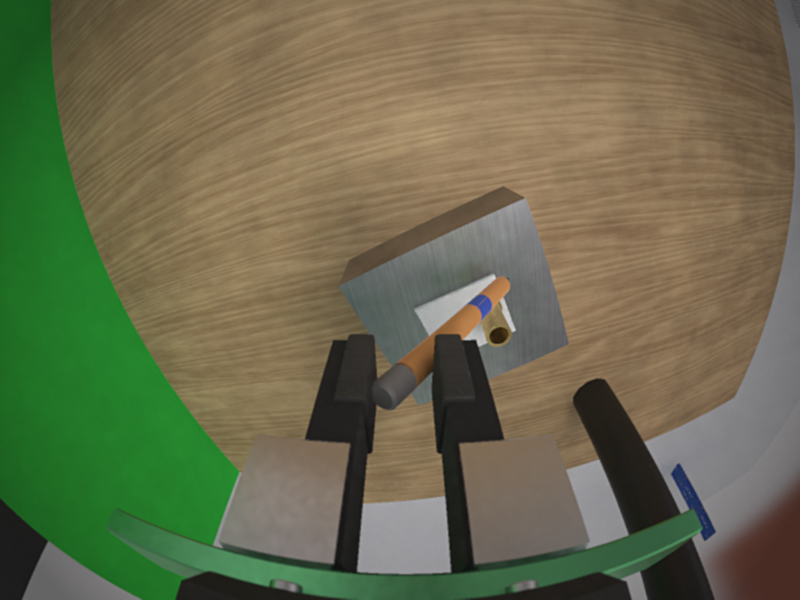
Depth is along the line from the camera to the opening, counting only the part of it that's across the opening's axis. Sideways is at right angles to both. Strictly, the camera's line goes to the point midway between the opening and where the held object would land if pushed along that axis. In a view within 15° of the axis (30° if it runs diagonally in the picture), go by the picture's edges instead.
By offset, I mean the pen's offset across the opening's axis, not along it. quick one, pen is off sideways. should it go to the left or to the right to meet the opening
to the left
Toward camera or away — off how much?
33.3 mm toward the camera.
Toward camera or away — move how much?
33.3 mm away from the camera.
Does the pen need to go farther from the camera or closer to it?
Farther from the camera, by 33.3 mm.
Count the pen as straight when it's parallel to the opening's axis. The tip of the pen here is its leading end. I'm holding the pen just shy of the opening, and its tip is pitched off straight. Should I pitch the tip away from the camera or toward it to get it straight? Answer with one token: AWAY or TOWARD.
TOWARD
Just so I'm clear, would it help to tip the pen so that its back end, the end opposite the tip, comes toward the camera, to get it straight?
No
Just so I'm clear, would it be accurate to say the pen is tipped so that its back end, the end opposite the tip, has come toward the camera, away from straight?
Yes
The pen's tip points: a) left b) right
b
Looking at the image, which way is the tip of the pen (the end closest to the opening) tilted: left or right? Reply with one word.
right
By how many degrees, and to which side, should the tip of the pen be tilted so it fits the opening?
25° to the left
